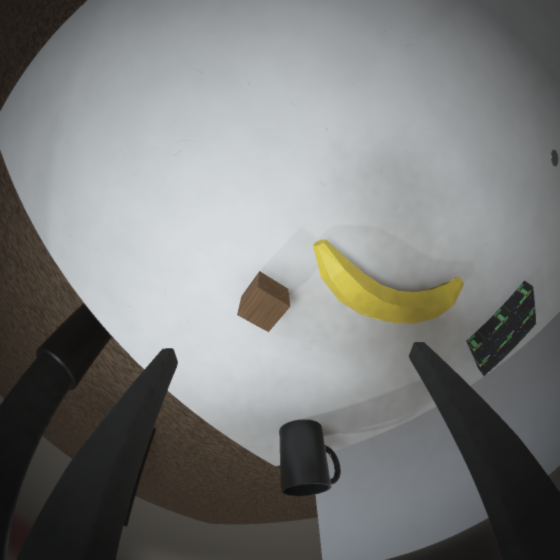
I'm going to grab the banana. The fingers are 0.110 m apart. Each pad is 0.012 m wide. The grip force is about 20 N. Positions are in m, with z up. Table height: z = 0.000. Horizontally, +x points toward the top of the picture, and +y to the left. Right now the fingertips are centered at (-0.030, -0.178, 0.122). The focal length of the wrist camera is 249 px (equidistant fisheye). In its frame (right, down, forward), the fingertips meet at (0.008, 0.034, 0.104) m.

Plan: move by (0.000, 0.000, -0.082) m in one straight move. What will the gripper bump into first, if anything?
Nothing

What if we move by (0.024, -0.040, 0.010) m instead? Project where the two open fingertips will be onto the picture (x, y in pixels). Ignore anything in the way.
(261, 327) and (497, 312)

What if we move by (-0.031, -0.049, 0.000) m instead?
(283, 401) and (458, 377)
